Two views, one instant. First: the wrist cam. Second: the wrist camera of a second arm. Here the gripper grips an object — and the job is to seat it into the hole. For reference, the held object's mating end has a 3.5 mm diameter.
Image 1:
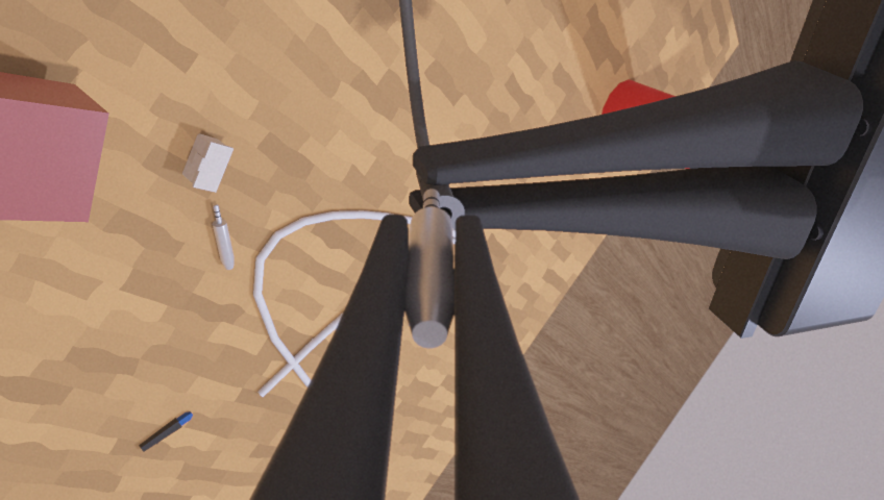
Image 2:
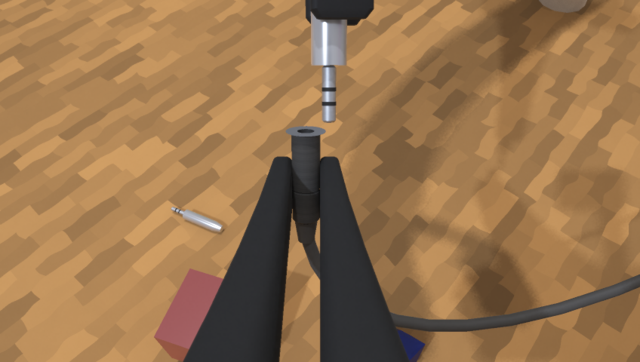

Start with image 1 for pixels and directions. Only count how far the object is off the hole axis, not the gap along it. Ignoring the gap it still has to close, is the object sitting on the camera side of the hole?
Yes
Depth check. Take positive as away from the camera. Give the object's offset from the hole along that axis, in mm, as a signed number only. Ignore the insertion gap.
-7
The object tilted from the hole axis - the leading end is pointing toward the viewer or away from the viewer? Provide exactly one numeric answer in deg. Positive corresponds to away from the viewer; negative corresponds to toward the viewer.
+2
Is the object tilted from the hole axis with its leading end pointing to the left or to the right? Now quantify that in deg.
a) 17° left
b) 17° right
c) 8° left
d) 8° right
d
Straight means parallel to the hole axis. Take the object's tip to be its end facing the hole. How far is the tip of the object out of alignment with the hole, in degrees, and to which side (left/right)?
8 degrees, right
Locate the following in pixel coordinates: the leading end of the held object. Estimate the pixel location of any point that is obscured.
(431, 194)
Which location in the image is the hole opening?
(443, 214)
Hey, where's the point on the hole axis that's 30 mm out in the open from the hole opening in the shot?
(466, 289)
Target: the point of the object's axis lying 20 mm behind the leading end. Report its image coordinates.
(431, 240)
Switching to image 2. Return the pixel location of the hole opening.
(305, 131)
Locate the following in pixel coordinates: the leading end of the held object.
(328, 122)
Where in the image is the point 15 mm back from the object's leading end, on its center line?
(328, 61)
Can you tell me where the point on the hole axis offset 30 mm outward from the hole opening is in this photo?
(305, 1)
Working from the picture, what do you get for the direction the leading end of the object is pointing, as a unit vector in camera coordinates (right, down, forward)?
[0.00, 0.98, 0.21]
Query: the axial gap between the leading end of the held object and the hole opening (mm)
1 mm
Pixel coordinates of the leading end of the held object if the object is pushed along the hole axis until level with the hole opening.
(328, 127)
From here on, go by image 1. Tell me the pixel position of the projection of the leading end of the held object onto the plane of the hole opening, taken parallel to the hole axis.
(430, 192)
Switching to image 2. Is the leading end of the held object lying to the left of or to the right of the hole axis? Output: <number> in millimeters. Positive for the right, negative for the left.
+6
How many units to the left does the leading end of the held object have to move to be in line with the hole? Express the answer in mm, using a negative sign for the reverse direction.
+6
